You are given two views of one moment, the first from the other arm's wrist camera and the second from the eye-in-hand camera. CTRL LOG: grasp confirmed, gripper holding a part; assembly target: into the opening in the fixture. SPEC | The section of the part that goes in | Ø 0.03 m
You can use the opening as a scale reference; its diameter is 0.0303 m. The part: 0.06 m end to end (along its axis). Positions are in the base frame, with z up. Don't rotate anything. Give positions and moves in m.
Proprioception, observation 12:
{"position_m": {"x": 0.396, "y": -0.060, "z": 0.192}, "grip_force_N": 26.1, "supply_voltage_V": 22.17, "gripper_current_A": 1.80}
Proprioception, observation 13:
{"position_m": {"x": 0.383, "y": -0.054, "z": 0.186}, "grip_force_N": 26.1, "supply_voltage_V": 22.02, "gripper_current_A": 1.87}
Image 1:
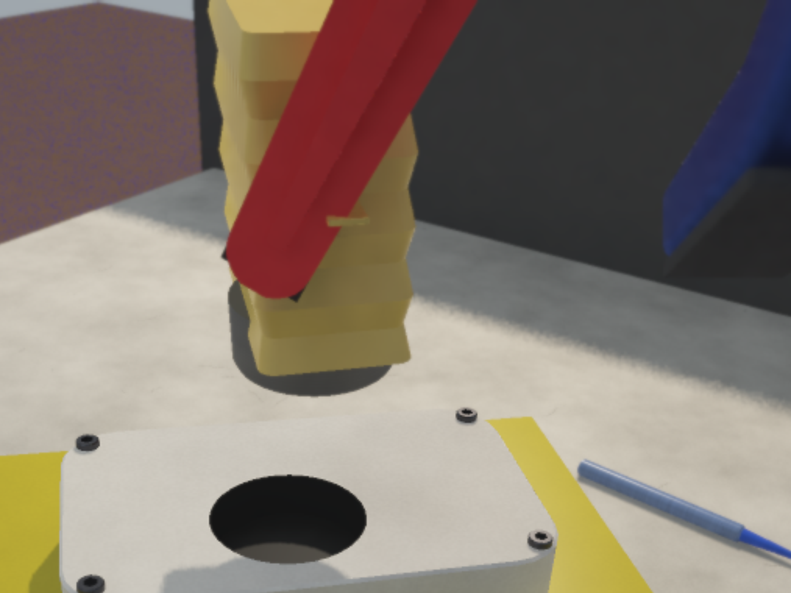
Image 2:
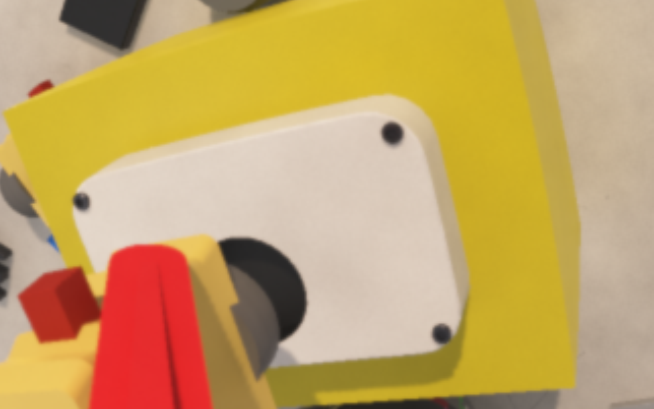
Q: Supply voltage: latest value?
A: 22.02 V
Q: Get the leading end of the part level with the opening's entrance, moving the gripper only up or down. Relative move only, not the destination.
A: {"x": 0.000, "y": 0.000, "z": -0.030}
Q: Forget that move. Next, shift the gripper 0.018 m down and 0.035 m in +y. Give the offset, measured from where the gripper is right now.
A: {"x": 0.000, "y": 0.035, "z": -0.018}
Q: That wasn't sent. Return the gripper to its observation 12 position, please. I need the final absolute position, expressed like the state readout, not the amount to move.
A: {"x": 0.396, "y": -0.060, "z": 0.192}
